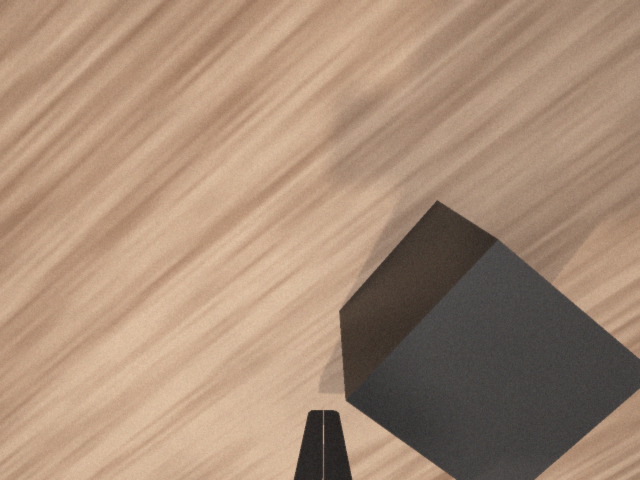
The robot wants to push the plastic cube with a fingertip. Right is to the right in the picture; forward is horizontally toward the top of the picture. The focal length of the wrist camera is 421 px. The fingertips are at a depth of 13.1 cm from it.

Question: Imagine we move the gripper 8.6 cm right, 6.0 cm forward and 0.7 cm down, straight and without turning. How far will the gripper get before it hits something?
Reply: About 2.5 cm

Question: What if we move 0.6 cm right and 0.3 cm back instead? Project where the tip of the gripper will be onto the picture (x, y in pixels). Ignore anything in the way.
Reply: [344, 423]
